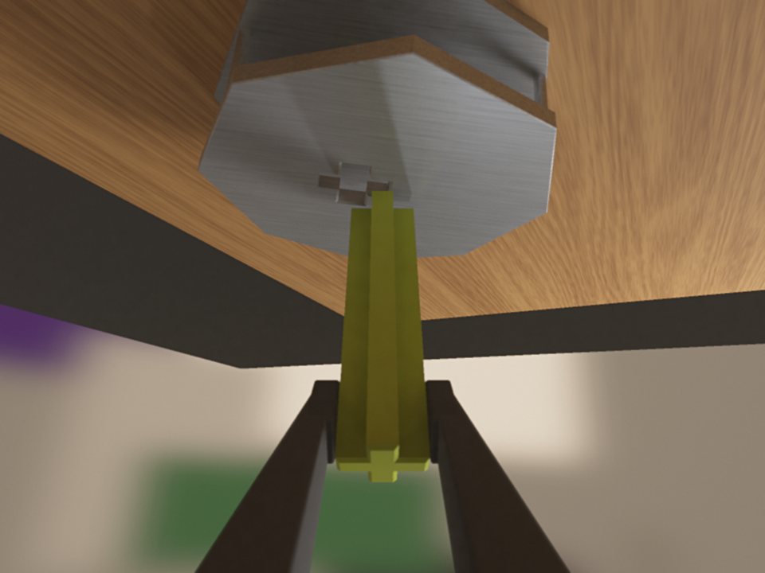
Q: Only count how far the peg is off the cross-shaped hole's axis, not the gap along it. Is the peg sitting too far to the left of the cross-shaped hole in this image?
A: No

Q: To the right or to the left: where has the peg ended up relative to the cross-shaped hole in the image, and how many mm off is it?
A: To the right, 13.5 mm

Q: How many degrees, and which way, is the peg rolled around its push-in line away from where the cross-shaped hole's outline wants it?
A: 8.3° counterclockwise.

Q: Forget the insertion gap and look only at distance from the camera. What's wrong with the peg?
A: Too far from the camera.

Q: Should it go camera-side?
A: Yes.

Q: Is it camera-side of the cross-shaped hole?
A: No.

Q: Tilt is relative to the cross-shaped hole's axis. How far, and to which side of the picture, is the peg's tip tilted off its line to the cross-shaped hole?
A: 1.7° to the left

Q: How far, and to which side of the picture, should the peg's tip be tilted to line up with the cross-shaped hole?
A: 1.7° to the right

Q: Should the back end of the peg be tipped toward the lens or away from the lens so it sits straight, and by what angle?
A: Away from the lens, 20.7°
